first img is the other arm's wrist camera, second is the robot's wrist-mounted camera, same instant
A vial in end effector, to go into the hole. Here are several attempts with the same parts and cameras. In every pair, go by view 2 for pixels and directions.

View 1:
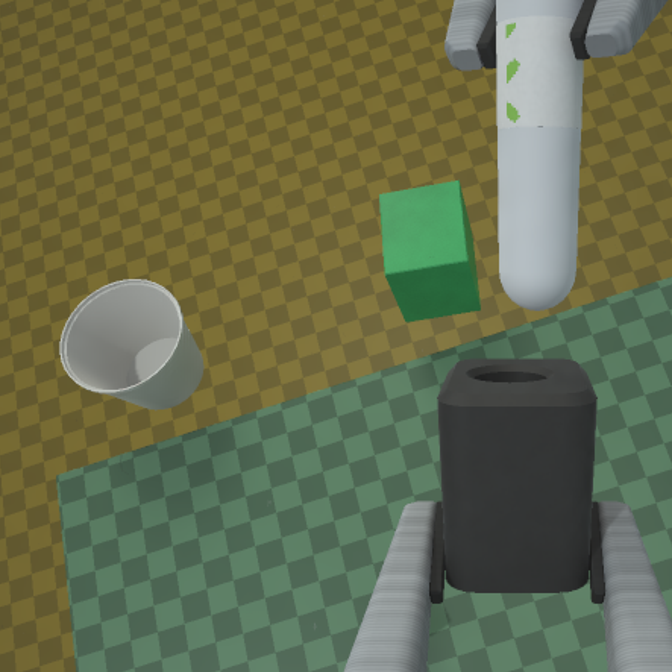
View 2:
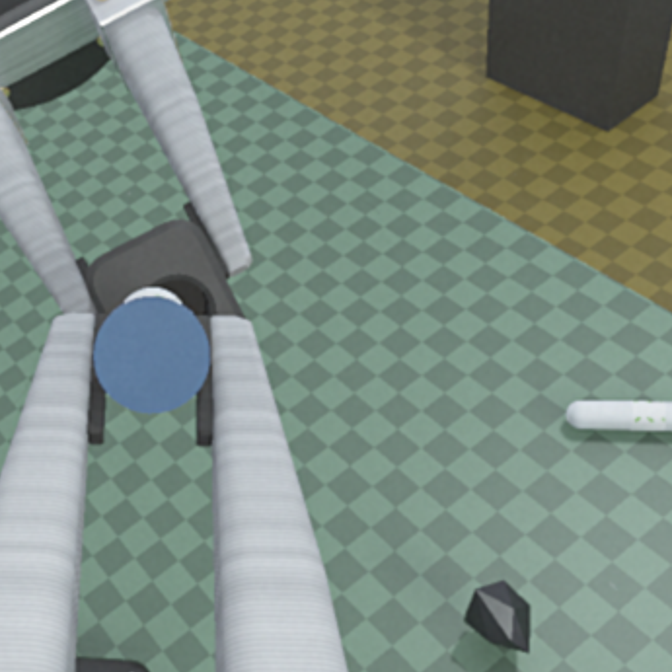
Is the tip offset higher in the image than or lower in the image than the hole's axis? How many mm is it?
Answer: lower, 0.4 mm
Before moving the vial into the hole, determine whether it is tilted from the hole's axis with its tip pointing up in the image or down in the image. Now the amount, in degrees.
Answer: 0.0 deg
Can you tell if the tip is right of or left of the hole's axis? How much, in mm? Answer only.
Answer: left, 5.2 mm

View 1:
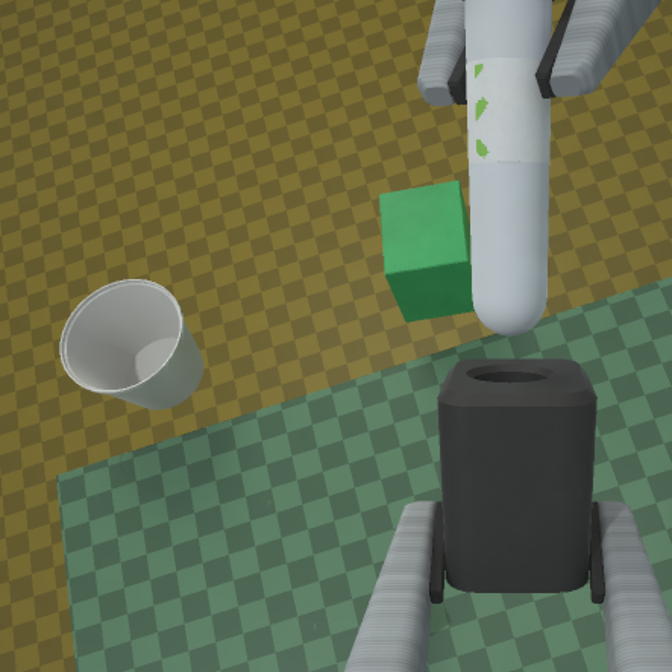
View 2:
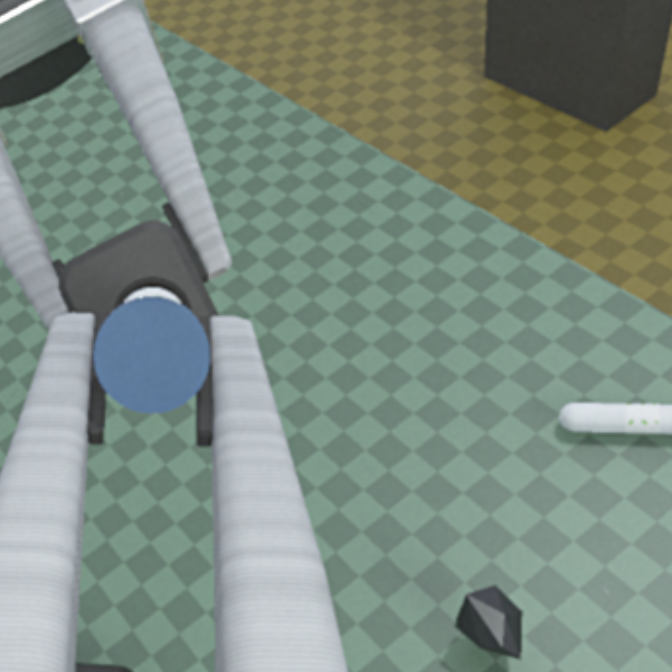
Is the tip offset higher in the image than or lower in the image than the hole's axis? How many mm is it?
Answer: 0.0 mm
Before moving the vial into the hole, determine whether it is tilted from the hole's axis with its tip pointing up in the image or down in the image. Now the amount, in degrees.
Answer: 0.0 deg
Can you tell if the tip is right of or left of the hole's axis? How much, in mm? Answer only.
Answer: 0.0 mm

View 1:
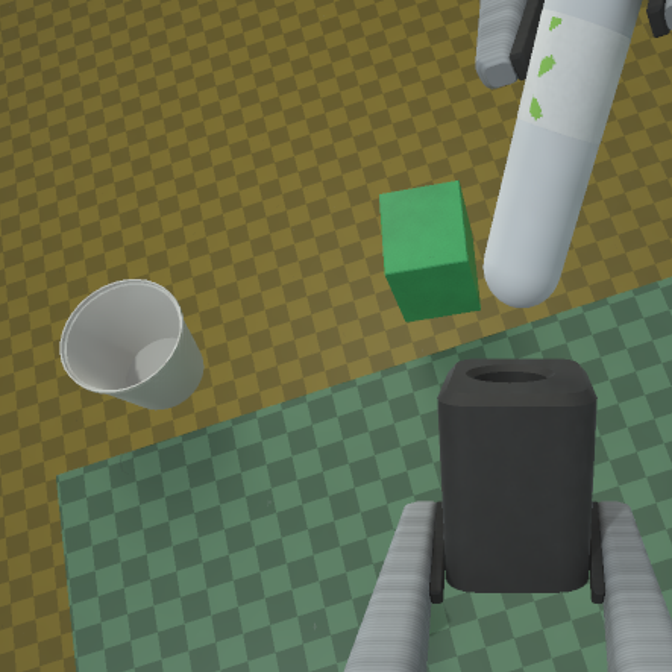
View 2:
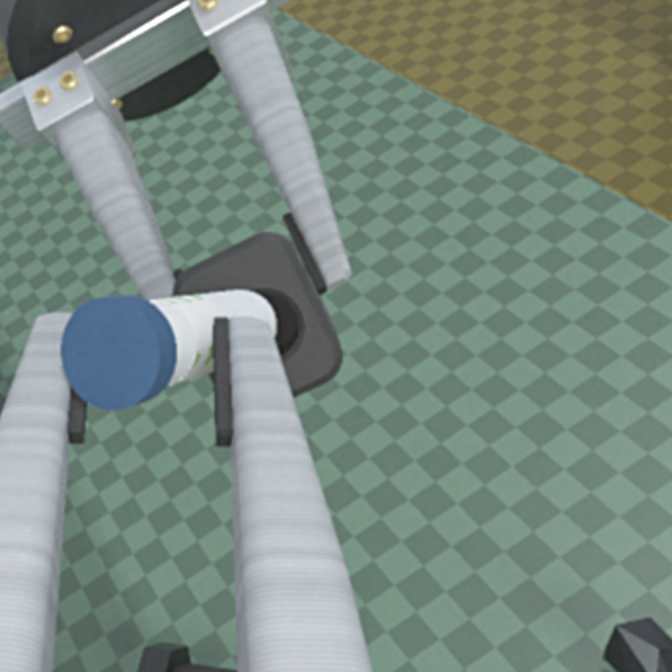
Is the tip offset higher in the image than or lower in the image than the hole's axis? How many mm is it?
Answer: higher, 2.0 mm
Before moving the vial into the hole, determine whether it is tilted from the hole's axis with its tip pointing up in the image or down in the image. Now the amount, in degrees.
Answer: down, 0.2 deg
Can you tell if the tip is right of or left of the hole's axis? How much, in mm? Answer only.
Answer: left, 1.6 mm
